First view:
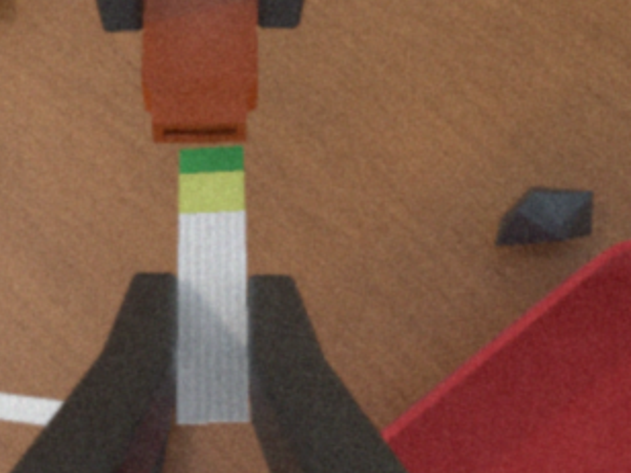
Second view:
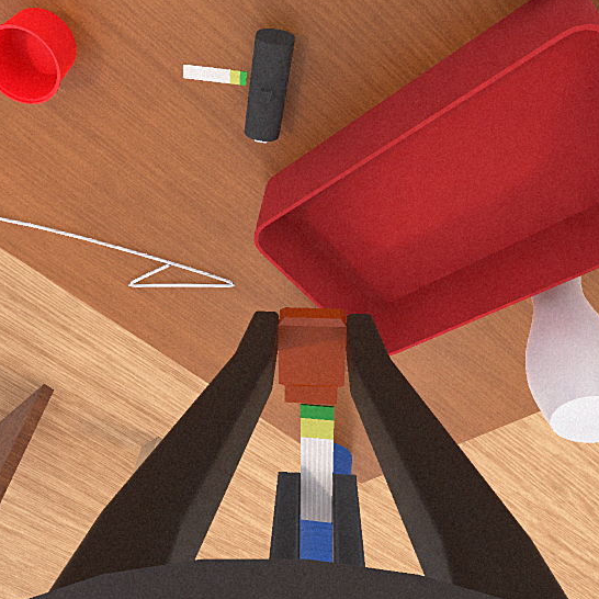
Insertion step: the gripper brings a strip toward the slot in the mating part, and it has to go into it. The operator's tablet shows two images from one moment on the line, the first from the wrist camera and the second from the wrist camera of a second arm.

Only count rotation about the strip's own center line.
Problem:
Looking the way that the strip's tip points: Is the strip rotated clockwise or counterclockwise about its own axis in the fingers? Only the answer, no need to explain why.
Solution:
counterclockwise
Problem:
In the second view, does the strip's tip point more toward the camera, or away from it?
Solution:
toward
